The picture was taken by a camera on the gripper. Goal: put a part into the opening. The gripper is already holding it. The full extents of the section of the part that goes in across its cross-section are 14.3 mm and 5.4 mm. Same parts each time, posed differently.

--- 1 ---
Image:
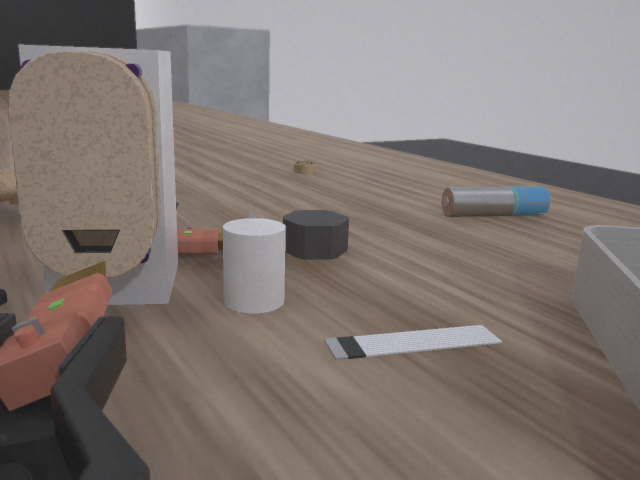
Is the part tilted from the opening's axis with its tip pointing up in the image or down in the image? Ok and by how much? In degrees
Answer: Up, 1 degree
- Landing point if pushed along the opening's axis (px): (103, 251)
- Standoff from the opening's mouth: 23.3 mm

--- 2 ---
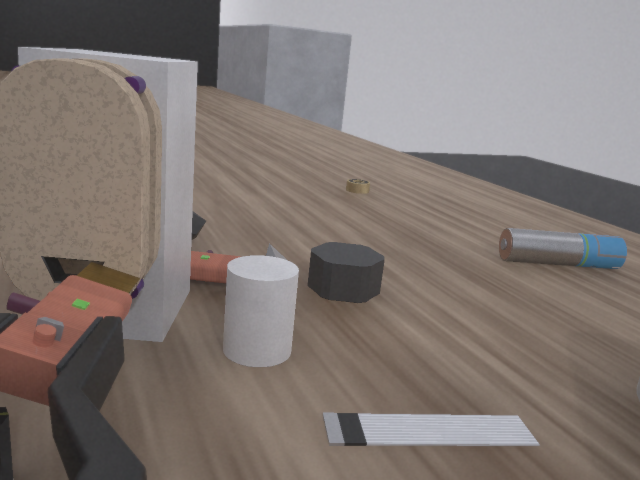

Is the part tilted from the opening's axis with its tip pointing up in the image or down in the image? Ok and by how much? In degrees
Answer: 0 degrees
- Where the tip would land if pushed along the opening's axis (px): (114, 277)
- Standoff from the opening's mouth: 0.2 mm

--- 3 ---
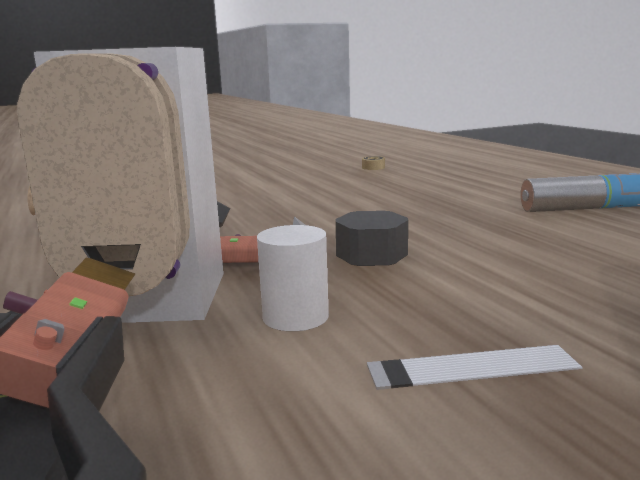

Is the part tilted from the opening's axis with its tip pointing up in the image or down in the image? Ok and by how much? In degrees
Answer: Up, 2 degrees
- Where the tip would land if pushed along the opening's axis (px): (118, 262)
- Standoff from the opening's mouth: 8.7 mm

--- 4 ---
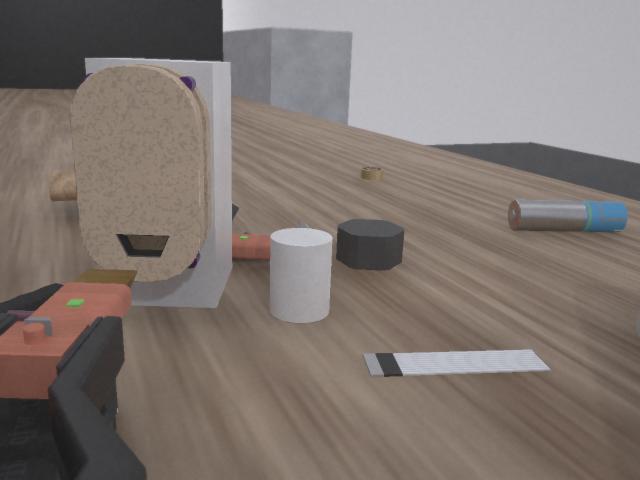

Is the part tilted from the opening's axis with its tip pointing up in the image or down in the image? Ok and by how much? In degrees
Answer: 0 degrees
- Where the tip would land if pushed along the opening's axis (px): (143, 246)
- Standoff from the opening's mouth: 29.5 mm

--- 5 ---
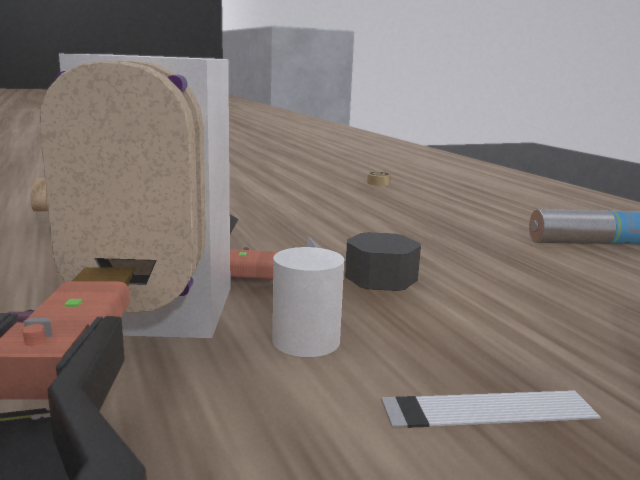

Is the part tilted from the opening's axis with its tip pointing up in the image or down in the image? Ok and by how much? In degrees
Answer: Up, 1 degree
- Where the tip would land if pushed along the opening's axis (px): (114, 273)
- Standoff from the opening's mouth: 2.1 mm

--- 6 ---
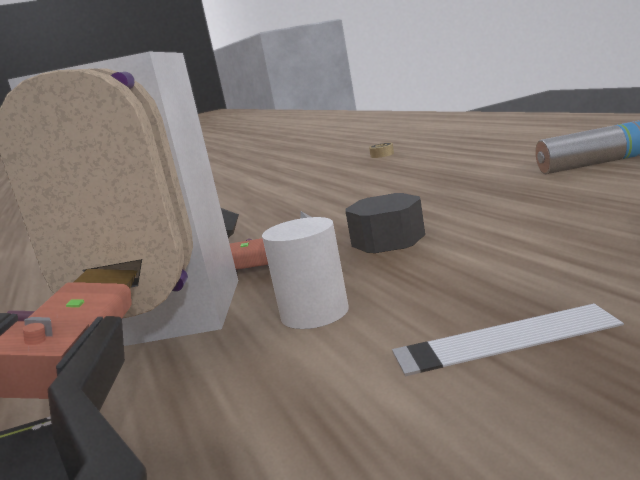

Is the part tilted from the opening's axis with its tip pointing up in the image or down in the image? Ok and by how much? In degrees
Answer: 0 degrees
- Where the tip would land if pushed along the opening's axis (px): (115, 276)
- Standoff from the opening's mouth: 1.5 mm

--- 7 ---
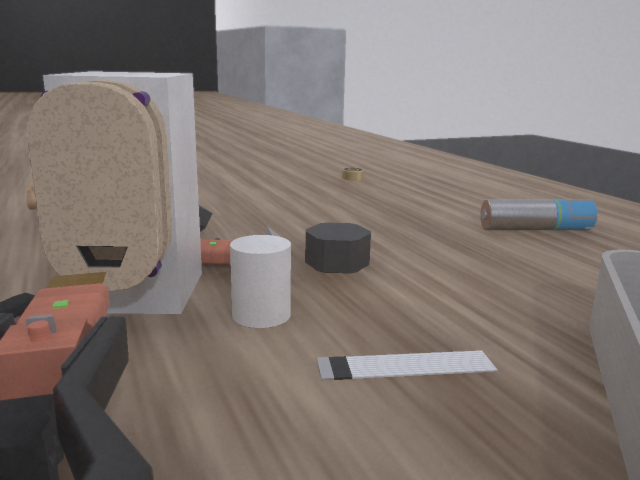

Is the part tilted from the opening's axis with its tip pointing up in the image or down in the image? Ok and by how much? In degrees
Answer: Down, 2 degrees
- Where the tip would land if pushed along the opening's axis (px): (121, 243)
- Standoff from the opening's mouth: 35.3 mm

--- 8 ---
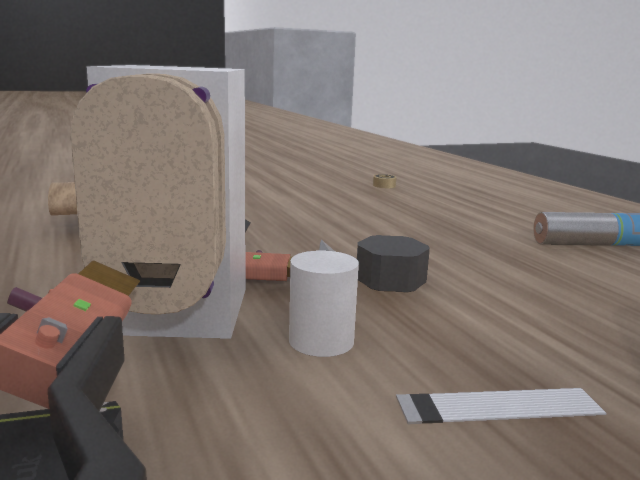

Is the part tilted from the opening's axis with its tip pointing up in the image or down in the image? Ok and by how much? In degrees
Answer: 0 degrees
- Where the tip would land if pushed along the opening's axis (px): (123, 267)
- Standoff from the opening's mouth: 8.8 mm
